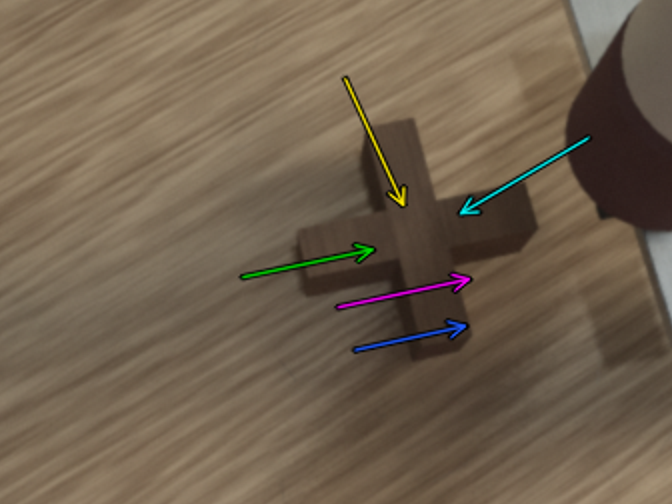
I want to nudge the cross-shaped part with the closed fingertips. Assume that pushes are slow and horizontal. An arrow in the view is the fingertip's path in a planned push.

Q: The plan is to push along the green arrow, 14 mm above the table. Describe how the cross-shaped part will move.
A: It slides along with almost no turn.

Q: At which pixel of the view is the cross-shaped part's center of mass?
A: (412, 241)

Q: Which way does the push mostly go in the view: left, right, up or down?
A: right

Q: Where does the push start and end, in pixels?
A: From (242, 277) to (372, 249)
